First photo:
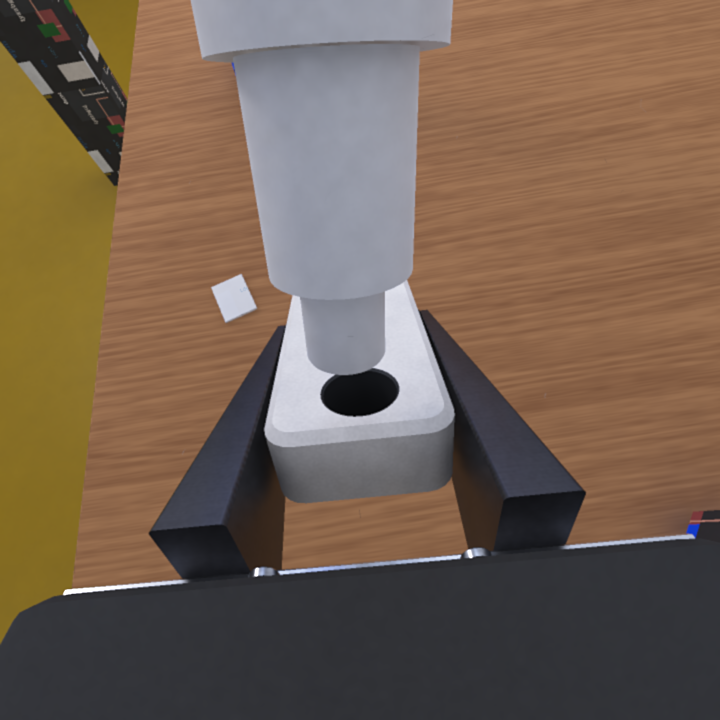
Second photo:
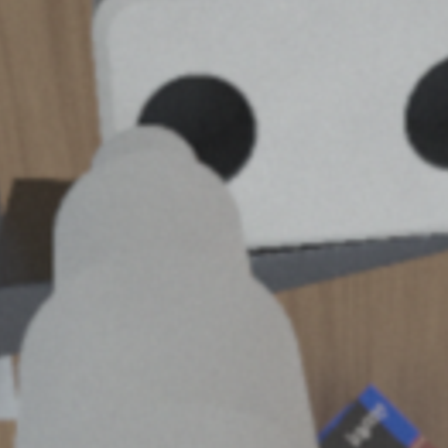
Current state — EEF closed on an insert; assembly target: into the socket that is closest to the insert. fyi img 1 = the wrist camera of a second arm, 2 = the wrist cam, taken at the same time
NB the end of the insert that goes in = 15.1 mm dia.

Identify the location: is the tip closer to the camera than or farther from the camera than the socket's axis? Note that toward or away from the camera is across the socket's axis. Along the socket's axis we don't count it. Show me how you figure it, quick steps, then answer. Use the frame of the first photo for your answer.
The first photo: tip at (346, 353), socket at (359, 390)
The second photo: tip at (143, 174), socket at (196, 134)
Let g be the gap along the axis, d the offset away from the first photo's camera, and s the offset to the right in the first photo
s ≈ -1.8 mm
In the first photo it looks 7.4 mm out along the axis: 0.79 g + 0.61 d + 0.01 s = 7.4
In the second photo it looks -8.0 mm across the axis (right is positive): 1.0 d - 0.06 s = -8.0
Solving: g = 15.7 mm, d = -8.1 mm
=> Closer
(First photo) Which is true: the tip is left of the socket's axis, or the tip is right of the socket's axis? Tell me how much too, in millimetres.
Left, 1.8 mm
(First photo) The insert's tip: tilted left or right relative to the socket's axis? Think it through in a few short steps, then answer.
Tip at (346, 353)
30 mm back along its center line: (335, 191)
If it were straight, that would be at (324, 192)
The difference has a component of 11.2 px right
At about 6.42 px/mm, that's 11.2 / 6.42 = 1.7 mm
Its back end leans asin(1.7 / 30) = 3° that way, so its tip points left
=> Left
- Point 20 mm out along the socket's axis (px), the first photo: (350, 313)
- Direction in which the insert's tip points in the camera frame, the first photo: [0.05, 0.84, 0.54]
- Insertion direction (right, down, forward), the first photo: [0.11, 0.84, 0.54]
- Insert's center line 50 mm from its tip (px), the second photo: (160, 386)
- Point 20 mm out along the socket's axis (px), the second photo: (205, 194)
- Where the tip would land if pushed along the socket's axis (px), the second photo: (140, 129)
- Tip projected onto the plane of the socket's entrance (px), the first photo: (354, 414)
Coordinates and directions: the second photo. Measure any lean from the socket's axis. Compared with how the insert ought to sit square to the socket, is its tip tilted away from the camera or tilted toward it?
Toward it
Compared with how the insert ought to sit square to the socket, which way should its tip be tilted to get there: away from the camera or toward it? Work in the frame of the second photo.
Away from the camera
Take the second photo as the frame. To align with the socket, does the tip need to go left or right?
Right
